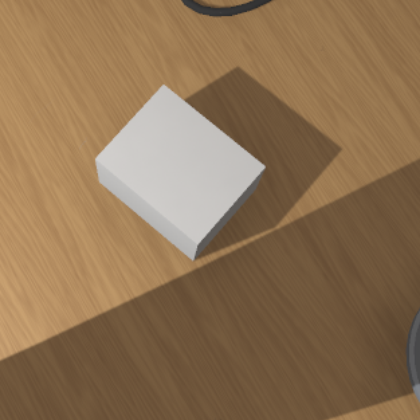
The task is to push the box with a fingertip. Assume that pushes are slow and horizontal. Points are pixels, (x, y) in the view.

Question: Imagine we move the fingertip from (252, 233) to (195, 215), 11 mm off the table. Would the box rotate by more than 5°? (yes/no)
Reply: yes
